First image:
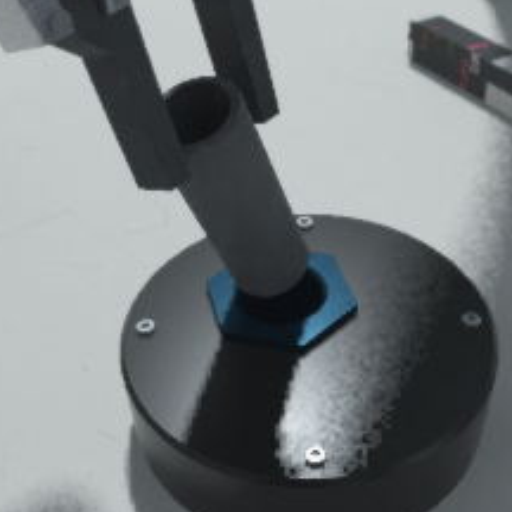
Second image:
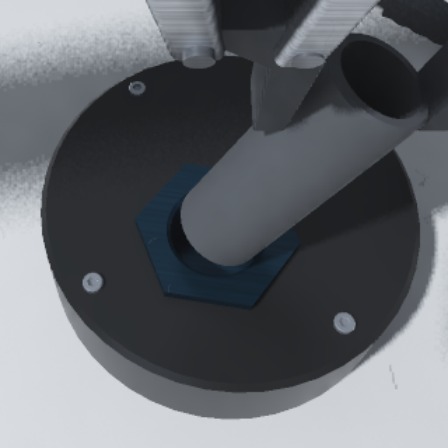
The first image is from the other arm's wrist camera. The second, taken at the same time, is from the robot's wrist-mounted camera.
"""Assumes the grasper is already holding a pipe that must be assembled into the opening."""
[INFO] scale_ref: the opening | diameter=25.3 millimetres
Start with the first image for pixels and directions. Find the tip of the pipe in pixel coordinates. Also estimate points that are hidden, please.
(269, 260)

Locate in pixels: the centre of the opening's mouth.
(280, 291)

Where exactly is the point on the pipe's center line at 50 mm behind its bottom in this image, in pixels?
(213, 153)

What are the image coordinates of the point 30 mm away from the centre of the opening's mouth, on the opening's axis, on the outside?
(277, 207)

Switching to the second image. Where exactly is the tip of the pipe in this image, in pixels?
(221, 223)

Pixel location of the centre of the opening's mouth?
(216, 229)

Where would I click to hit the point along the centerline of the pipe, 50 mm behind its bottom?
(334, 120)

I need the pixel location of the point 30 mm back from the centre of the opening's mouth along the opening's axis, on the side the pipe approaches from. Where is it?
(226, 172)

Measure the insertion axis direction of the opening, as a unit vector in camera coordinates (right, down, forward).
[0.00, 0.59, 0.81]

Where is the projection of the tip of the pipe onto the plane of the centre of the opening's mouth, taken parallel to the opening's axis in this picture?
(218, 241)

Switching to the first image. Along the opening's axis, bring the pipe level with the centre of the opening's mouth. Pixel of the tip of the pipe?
(270, 287)

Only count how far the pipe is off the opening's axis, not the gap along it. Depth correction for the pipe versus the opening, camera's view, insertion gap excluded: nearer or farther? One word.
nearer

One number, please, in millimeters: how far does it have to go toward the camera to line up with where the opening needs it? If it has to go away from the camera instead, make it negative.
+1.9 mm

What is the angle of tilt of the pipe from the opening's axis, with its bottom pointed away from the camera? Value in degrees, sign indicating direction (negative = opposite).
+19

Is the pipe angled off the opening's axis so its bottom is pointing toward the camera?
no

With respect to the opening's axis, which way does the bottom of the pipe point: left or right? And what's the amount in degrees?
right, 14 deg

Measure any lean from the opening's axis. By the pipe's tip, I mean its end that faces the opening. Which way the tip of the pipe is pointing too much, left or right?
It points too much to the right.

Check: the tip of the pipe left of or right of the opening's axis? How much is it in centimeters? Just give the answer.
left, 0.27 cm

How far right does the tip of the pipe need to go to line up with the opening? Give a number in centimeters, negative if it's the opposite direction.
+0.27
